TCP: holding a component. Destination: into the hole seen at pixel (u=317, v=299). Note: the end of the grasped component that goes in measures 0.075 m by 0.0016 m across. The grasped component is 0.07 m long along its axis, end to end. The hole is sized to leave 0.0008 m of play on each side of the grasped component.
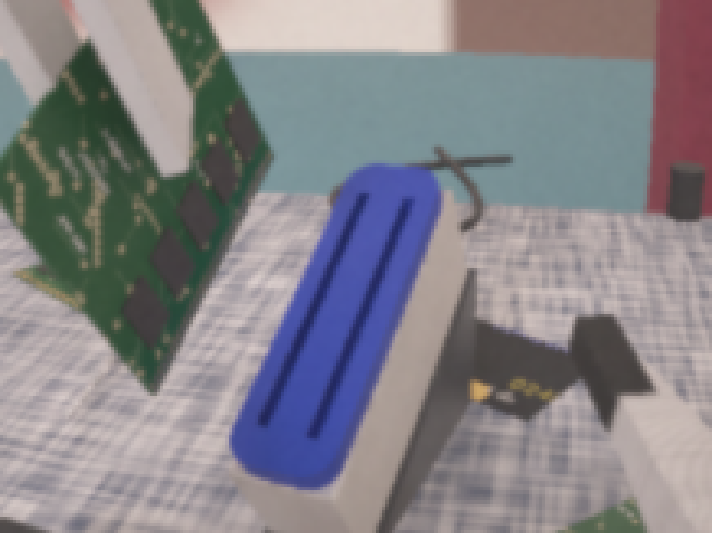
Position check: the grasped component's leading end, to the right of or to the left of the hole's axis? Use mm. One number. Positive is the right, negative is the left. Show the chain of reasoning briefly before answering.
Leading end at x=218, y=266, hole at x=317, y=299
Gap along the axis ≈ 24.1 mm
Pushed straight in, it lands at x=247, y=323
Its miss has a component of 73.0 px to the left
Scale that way ≈ 3.82 px/mm
Offset = 73.0 / 3.82 = 19.1 mm
Answer: -19.1

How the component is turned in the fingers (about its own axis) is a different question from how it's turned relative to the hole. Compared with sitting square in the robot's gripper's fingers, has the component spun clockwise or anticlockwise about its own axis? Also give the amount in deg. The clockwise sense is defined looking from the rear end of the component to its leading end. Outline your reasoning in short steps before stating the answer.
Across its leading end, its midline runs from x=156, y=390 to x=270, y=161
Square in the fingers, that would run from x=215, y=389 to x=220, y=168
So it's rolled about 24° clockwise
Answer: 24 deg clockwise

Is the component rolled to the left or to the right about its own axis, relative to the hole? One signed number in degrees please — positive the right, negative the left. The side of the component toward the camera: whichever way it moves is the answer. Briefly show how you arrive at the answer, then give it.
Across its leading end, its midline runs from x=156, y=390 to x=270, y=161
Matched to the hole, that would run from x=153, y=389 to x=273, y=161
So it's rolled about 2° to the right
Answer: 2

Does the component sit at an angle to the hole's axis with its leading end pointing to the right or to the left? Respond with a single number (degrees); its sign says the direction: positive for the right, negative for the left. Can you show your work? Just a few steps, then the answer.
Leading end at x=218, y=266
50 mm back along its center line: x=127, y=115
If it were straight, that would be at x=140, y=116
The difference has a component of 11.4 px to the left
At about 4.83 px/mm, that's 11.4 / 4.83 = 2.4 mm
Its rear end leans asin(2.4 / 50) = 3° that way, so its leading end points to the right
Answer: 3
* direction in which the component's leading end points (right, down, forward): [0.34, 0.64, 0.68]
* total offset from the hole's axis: 19.4 mm
